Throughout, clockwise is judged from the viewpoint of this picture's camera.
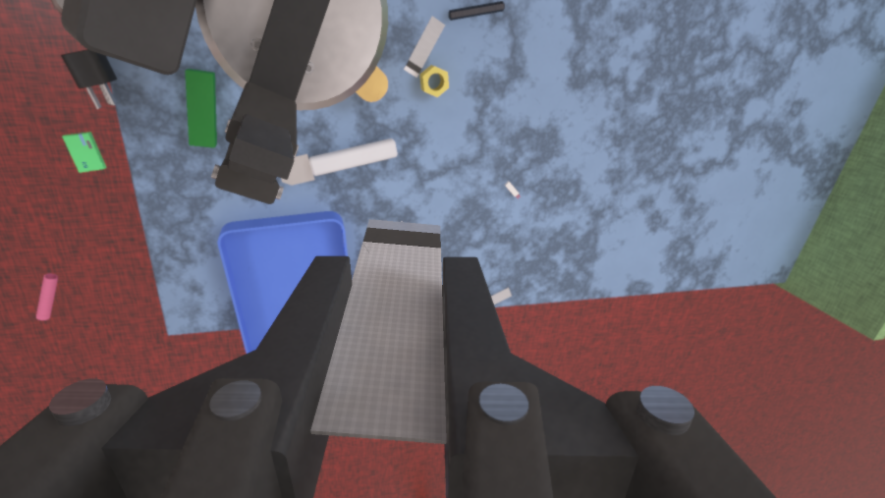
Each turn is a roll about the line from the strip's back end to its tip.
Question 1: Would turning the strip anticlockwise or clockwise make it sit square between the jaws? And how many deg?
5 degrees anticlockwise
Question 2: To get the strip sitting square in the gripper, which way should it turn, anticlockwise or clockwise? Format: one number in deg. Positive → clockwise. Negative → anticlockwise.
-5
